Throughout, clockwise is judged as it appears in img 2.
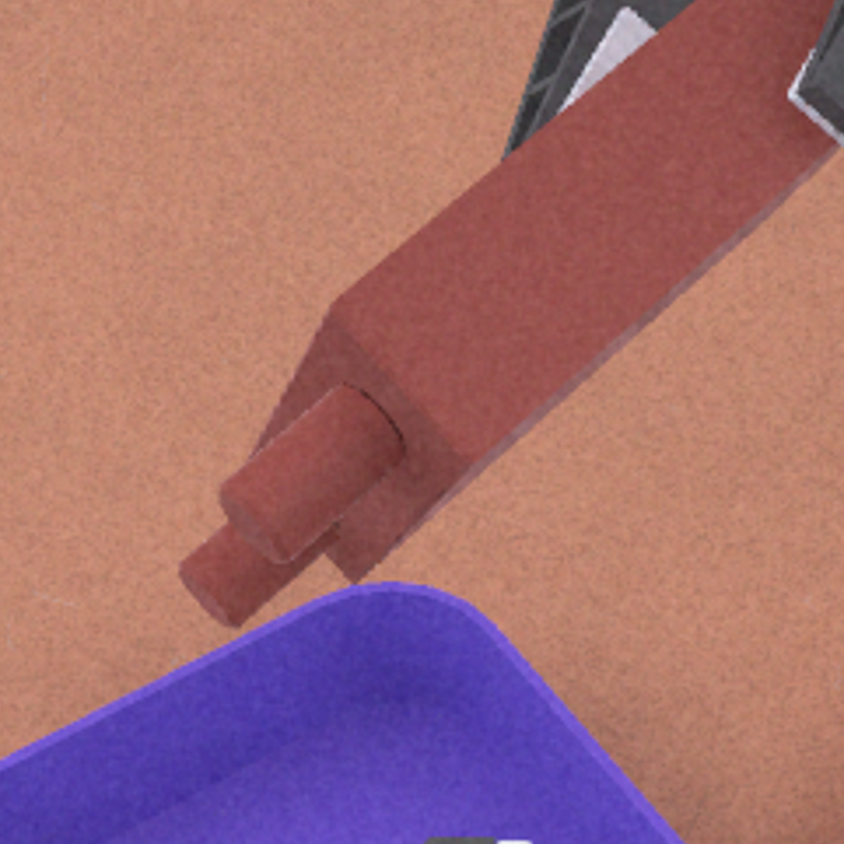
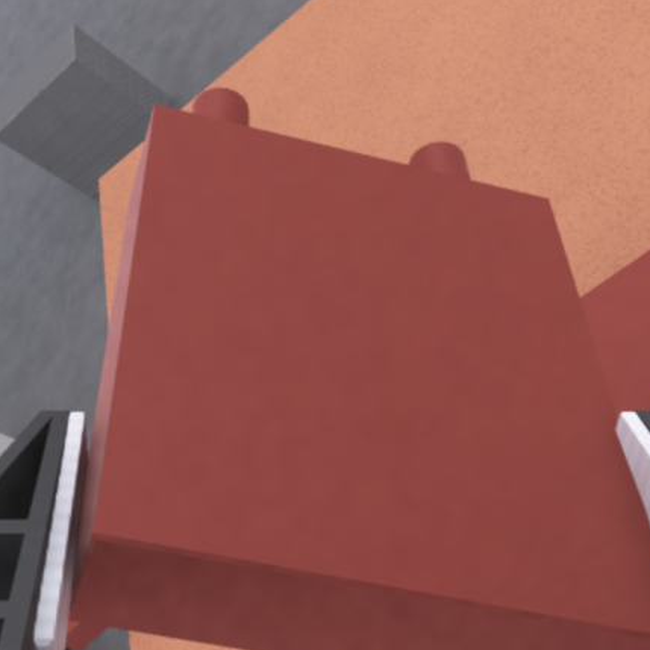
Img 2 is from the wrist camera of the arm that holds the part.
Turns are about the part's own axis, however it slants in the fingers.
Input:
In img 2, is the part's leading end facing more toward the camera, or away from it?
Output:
away

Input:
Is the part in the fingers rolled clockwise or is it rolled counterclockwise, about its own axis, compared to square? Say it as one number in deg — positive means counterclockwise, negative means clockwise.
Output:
-13.4
